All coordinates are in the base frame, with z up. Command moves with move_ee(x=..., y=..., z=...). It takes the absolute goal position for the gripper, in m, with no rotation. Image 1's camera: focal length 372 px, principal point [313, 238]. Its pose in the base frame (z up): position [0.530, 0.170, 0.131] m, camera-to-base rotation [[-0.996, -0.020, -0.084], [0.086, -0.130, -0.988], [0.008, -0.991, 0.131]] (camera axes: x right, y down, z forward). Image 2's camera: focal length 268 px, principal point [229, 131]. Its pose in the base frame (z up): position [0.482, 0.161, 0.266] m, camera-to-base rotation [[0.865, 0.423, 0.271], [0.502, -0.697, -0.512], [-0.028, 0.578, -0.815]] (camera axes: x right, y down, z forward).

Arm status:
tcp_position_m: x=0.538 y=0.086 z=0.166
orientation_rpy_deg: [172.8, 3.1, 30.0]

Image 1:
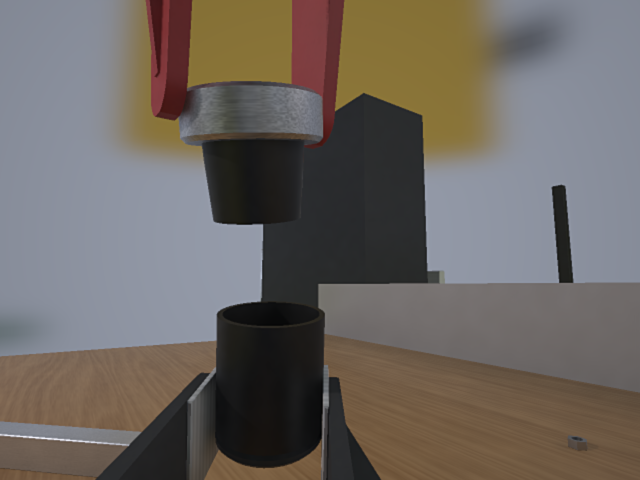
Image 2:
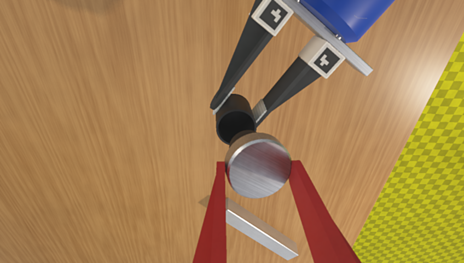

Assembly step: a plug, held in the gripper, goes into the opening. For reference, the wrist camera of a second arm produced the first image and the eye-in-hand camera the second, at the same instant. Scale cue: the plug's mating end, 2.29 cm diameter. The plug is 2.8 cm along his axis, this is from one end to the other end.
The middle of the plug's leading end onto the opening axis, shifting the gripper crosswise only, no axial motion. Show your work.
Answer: Now at x=0.538 y=0.086 z=0.166
Move by x=-0.004 y=-0.001 z=0.000
x: 0.538 - 0.004 = 0.534
y: 0.086 - 0.001 = 0.085
z: 0.166 + 0.000 = 0.166
=> move_ee(x=0.534, y=0.085, z=0.166)
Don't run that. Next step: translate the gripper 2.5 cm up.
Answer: move_ee(x=0.538, y=0.086, z=0.191)
